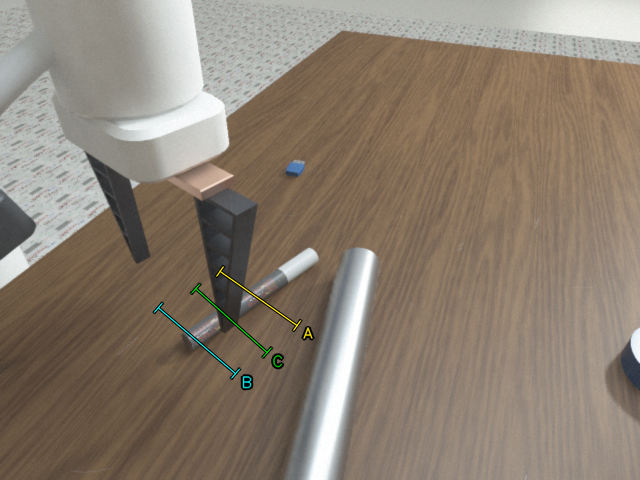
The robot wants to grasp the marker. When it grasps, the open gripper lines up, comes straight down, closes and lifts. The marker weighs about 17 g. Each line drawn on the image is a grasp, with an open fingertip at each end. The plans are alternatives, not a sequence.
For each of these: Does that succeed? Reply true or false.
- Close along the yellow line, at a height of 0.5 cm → true
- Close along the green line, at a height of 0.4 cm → true
